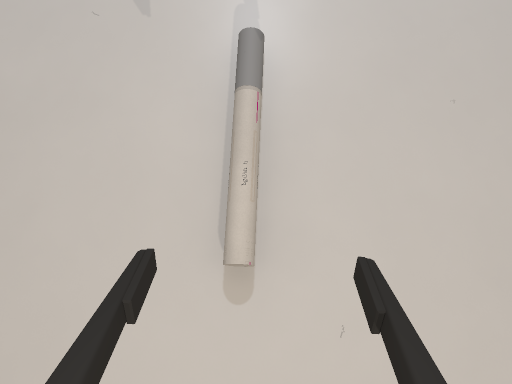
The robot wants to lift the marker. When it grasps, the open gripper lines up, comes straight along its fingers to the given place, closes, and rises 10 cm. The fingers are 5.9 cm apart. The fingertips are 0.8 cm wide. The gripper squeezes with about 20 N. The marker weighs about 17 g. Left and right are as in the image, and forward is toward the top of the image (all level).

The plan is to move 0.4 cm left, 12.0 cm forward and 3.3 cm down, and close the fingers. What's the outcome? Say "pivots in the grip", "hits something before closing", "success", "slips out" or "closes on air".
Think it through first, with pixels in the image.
Open fingertips: [187, 15] and [308, 19]
Their height above the table: 5.2 cm
Way in: clear.
Between the pads: nothing. They close 4.6 cm to the side of it.
Answer: closes on air

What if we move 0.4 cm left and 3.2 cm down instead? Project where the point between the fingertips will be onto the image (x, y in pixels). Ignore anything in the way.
[244, 270]

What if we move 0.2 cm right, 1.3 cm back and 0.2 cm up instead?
[261, 309]

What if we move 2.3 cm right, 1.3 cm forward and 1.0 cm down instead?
[325, 225]
